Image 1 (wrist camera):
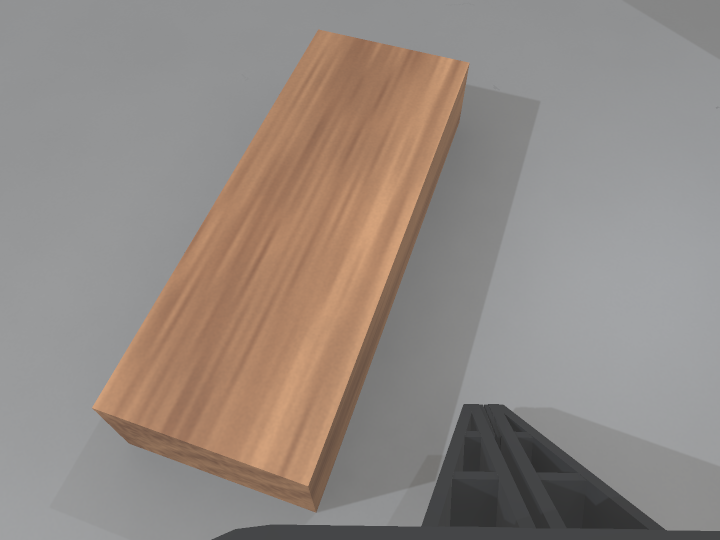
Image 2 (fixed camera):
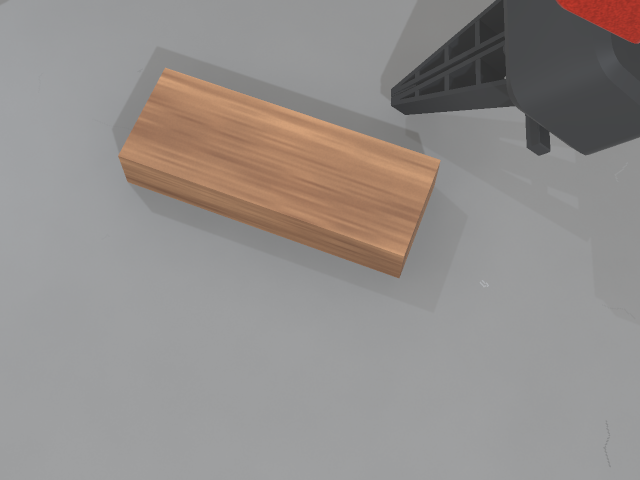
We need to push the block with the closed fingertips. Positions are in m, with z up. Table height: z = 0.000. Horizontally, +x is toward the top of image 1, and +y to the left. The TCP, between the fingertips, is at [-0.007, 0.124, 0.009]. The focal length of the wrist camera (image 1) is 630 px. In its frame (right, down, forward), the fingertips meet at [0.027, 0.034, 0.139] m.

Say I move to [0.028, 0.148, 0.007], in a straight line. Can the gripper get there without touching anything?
No

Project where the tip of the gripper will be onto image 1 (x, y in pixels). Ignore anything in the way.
[374, 292]

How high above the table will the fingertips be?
0.007 m
